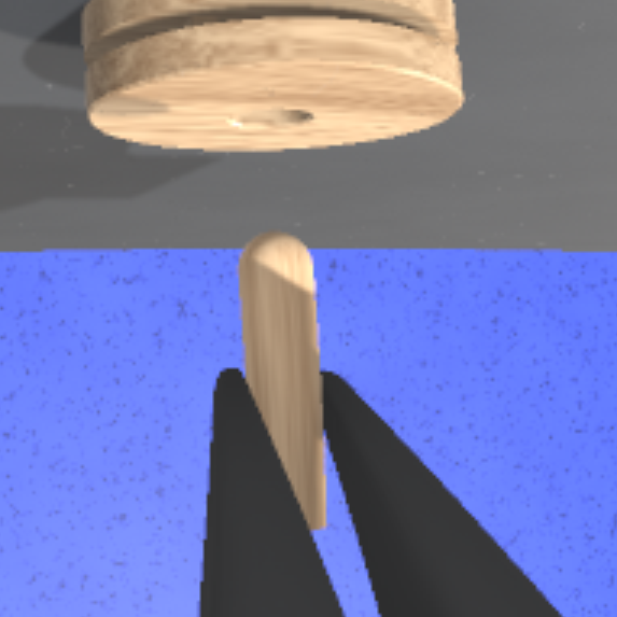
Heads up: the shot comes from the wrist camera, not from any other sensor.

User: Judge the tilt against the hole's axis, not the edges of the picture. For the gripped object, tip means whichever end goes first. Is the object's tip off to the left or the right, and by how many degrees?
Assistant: The left, 2°
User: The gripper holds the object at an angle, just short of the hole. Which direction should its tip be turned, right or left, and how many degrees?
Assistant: Right, 2 degrees
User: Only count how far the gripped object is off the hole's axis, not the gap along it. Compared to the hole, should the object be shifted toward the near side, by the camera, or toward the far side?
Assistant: Toward the near side, 4 mm.
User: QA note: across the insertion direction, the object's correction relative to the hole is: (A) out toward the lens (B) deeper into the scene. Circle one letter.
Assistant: A
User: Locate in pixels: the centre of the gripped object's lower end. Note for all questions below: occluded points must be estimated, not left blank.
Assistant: (272, 232)
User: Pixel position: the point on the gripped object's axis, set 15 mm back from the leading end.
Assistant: (281, 352)
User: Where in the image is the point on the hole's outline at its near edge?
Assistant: (269, 109)
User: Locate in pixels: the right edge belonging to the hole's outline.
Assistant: (311, 117)
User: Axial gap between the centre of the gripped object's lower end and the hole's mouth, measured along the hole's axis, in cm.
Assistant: 1.4 cm
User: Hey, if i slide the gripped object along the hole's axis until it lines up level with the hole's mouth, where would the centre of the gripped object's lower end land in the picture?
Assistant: (266, 125)
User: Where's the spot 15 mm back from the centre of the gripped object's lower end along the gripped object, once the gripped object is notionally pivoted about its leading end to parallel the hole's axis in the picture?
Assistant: (276, 352)
